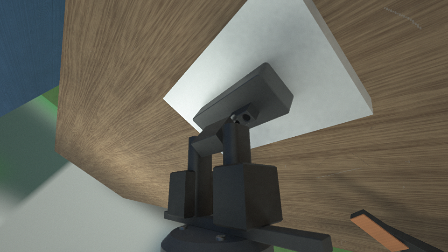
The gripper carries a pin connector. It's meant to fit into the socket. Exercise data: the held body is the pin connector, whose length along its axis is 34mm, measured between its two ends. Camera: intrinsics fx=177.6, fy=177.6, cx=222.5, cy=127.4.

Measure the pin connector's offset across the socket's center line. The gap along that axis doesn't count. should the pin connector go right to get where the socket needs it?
yes
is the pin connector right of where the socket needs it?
no
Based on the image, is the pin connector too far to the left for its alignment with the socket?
Yes
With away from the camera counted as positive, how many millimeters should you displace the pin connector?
-3 mm
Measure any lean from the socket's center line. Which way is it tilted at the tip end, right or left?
right
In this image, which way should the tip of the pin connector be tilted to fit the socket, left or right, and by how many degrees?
Left, 4 degrees
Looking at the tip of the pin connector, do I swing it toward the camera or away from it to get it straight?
Toward
